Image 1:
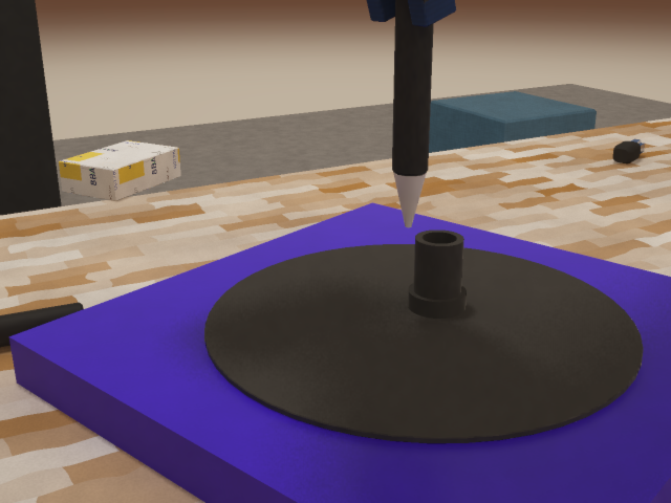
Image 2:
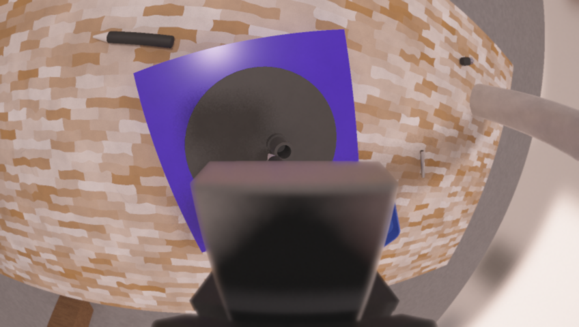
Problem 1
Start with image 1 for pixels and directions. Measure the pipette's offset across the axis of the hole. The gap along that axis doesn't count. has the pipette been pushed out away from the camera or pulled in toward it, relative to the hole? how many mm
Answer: pulled in toward the camera, 10.2 mm
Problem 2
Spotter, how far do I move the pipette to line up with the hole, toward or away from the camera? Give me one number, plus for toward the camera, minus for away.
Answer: -10.2 mm
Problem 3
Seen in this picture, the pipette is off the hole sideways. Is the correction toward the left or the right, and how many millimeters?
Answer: Toward the right, 11.8 mm
